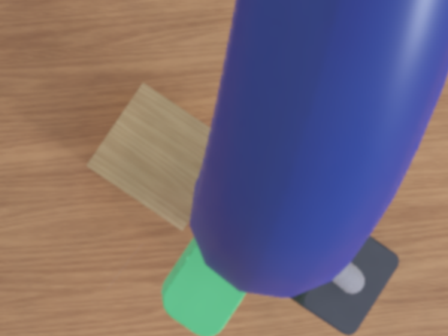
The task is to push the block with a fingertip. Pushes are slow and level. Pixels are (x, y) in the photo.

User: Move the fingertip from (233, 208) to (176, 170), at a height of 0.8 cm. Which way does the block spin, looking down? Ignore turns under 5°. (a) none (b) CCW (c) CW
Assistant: a
